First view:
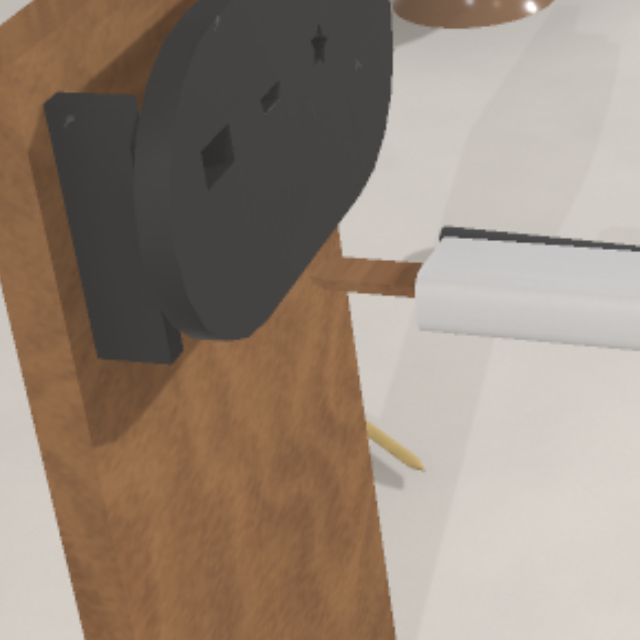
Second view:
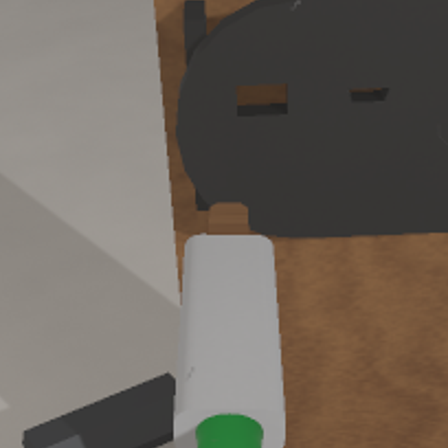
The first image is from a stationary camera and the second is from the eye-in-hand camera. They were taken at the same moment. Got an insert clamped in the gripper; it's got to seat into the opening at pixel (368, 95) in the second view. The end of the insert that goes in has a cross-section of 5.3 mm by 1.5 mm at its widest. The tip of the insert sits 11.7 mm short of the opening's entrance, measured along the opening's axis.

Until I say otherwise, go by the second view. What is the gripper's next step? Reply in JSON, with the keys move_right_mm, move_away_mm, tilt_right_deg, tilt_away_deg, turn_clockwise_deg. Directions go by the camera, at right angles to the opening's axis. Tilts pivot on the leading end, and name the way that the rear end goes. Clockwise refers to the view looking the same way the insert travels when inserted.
{"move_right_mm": 21.7, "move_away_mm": -7.1, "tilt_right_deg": 1, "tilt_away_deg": -1, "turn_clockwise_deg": -3}
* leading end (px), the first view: [316, 273]
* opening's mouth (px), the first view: [271, 97]
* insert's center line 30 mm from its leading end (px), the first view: [599, 297]
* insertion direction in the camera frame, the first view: [-0.95, -0.05, 0.31]
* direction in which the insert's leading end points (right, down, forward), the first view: [-0.95, -0.07, 0.31]
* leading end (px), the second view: [228, 206]
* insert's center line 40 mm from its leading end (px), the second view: [229, 396]
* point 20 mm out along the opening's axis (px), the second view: [389, 159]
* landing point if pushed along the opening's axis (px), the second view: [227, 167]
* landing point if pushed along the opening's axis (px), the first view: [212, 266]
